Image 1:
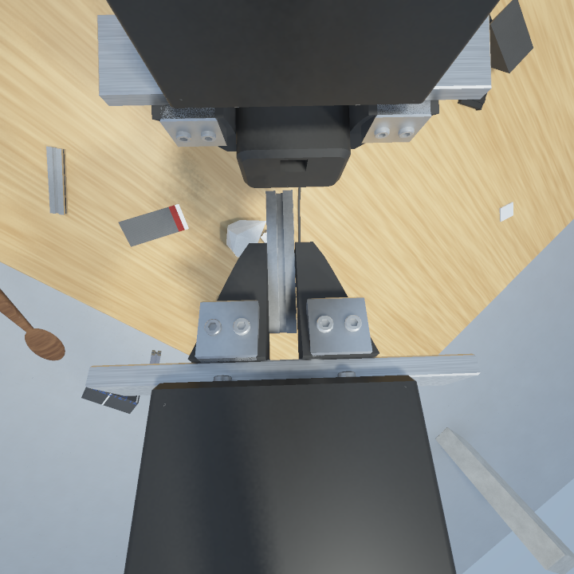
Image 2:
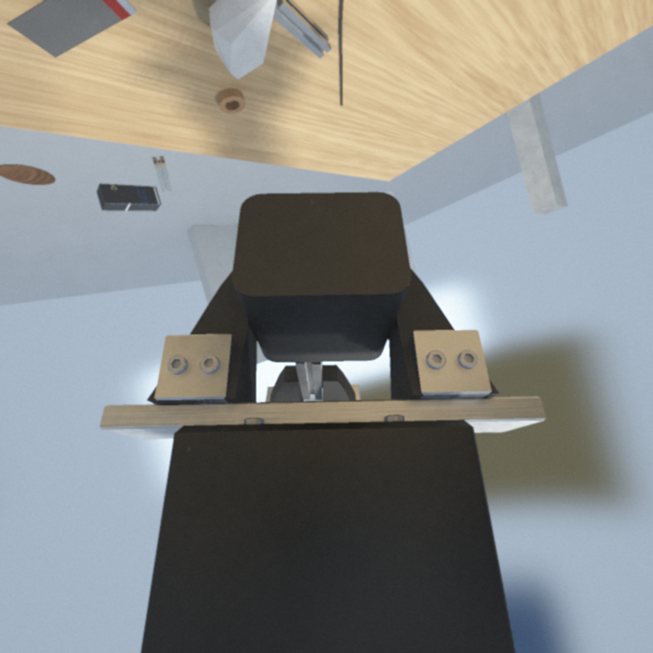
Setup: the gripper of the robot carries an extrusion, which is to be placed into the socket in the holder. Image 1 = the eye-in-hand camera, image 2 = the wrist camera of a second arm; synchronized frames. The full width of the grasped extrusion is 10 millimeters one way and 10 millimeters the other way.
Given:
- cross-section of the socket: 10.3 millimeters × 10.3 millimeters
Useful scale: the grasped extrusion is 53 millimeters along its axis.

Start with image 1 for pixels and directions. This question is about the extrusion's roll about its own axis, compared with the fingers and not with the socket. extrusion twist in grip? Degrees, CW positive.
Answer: -3.5°

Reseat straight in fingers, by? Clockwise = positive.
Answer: +3.5°

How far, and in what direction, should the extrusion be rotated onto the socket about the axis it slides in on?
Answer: 3.5 degrees clockwise

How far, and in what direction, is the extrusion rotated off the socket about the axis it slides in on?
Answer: 3.5 degrees counterclockwise

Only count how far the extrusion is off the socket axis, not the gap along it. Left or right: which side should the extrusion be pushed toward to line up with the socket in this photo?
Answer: right

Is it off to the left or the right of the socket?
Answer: left

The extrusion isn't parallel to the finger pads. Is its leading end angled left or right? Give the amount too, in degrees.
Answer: 0.0 degrees
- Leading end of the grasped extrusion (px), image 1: (279, 195)
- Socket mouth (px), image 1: (293, 166)
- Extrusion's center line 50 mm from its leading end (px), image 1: (283, 324)
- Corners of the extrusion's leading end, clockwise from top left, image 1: (265, 191), (292, 189), (293, 198), (268, 200)
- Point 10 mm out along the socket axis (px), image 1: (294, 191)
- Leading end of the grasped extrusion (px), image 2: (308, 352)
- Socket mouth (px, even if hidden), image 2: (323, 341)
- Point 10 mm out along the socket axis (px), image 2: (323, 351)
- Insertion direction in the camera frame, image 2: [0.00, -0.45, -0.89]
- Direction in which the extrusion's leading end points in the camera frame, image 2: [0.00, -0.45, -0.89]
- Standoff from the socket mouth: 11.2 mm
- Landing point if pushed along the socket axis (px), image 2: (307, 340)
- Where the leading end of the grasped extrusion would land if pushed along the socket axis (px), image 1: (279, 166)

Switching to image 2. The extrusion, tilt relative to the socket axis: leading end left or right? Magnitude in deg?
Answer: 0.0 degrees
